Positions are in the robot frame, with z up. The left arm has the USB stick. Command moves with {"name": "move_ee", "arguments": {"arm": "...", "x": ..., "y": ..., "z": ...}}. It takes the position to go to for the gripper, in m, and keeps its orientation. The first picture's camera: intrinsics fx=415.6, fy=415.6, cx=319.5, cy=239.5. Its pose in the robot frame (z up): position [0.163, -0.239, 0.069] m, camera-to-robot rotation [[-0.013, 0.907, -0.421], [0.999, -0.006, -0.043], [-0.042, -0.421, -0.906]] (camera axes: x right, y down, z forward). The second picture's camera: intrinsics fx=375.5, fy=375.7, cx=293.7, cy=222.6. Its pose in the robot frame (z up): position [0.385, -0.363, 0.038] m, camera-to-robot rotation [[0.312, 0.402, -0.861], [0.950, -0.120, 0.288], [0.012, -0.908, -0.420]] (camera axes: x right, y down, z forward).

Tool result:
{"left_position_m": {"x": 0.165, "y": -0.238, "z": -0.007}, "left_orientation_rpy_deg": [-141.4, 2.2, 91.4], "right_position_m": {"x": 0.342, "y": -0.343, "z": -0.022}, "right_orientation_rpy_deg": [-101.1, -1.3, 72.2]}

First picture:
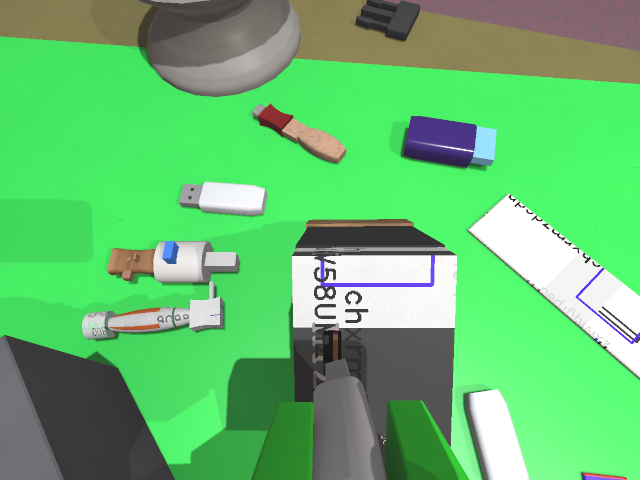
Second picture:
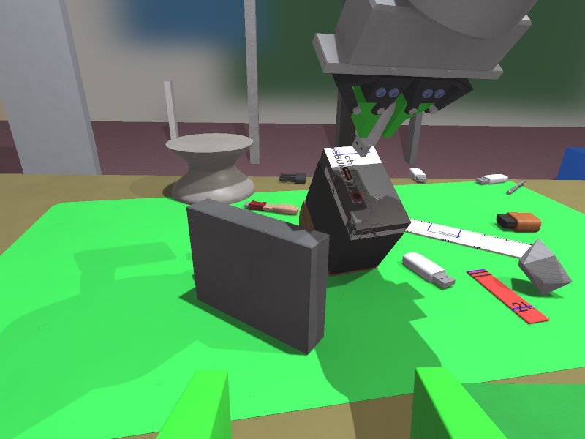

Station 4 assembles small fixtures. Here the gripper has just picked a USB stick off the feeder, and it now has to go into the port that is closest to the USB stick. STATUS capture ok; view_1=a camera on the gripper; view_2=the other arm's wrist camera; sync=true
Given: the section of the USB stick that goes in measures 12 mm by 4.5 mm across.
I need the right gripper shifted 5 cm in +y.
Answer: {"name": "move_ee", "arguments": {"arm": "right", "x": 0.342, "y": -0.293, "z": -0.022}}
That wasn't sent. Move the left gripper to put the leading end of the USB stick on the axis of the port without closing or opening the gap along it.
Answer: {"name": "move_ee", "arguments": {"arm": "left", "x": 0.166, "y": -0.240, "z": -0.008}}
